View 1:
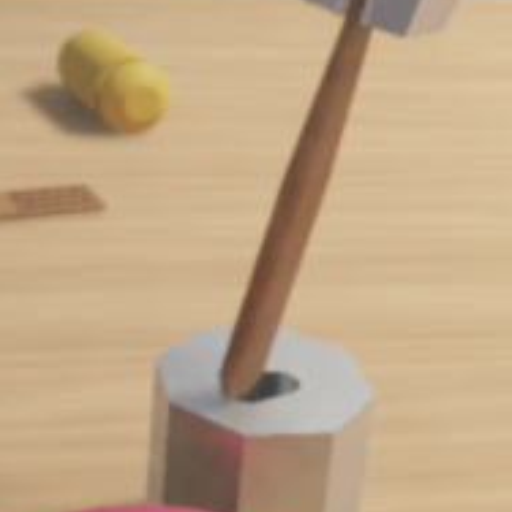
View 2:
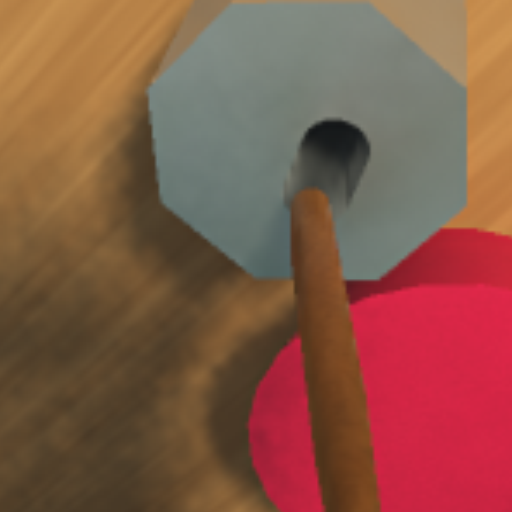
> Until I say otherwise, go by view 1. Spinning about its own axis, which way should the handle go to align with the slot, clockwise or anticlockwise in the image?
It should go clockwise.
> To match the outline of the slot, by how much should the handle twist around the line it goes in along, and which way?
Clockwise, 18°.
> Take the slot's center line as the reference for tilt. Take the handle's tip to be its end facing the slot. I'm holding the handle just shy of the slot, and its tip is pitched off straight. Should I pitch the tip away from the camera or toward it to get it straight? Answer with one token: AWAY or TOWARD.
TOWARD
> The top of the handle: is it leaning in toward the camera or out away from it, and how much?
In toward the camera, 2 degrees
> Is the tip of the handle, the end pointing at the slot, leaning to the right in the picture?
No
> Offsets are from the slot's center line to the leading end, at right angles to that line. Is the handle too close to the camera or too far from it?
Too close
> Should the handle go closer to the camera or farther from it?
Farther
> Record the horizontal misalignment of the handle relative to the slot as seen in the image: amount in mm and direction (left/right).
5 mm left
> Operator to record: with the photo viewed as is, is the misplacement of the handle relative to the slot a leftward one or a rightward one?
Leftward
